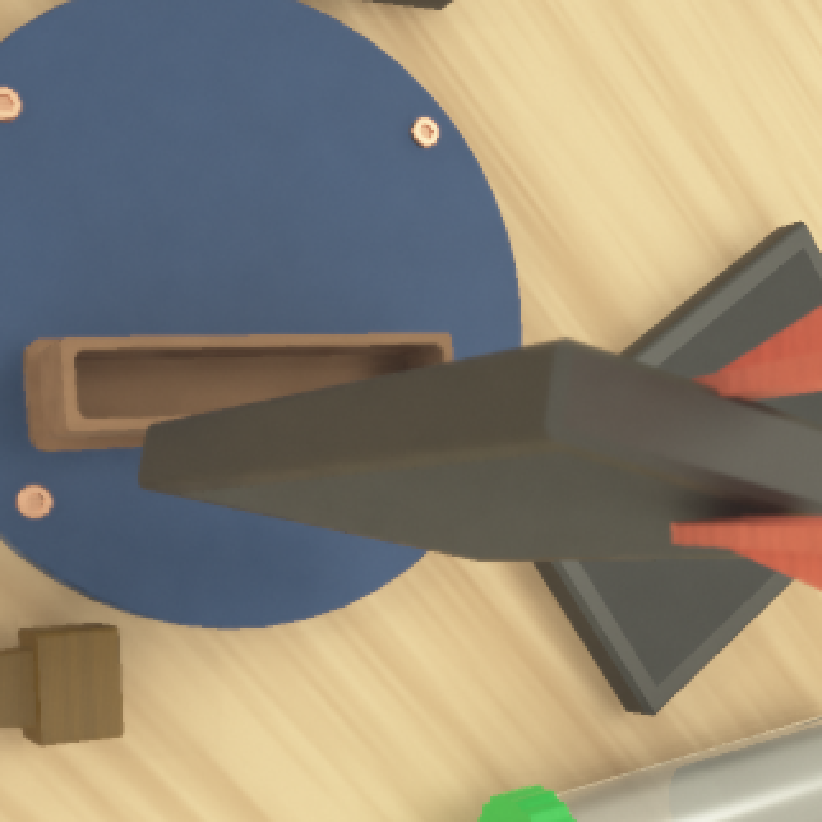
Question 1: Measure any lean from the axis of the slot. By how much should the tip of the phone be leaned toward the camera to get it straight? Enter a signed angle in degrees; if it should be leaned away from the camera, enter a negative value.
-7°
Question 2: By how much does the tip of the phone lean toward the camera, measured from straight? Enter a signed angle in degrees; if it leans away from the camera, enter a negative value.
7°
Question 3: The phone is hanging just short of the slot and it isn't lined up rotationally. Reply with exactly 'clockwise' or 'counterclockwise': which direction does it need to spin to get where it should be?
counterclockwise
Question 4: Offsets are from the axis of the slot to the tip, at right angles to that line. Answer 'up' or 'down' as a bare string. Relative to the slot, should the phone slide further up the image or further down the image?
up
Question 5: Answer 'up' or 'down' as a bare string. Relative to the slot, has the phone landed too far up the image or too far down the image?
down
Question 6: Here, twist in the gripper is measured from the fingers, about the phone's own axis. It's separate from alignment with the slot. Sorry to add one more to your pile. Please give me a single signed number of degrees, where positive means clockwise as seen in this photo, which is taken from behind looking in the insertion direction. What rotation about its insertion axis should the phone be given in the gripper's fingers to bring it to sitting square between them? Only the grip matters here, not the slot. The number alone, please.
-15
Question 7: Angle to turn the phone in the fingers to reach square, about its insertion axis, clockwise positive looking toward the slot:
-15°
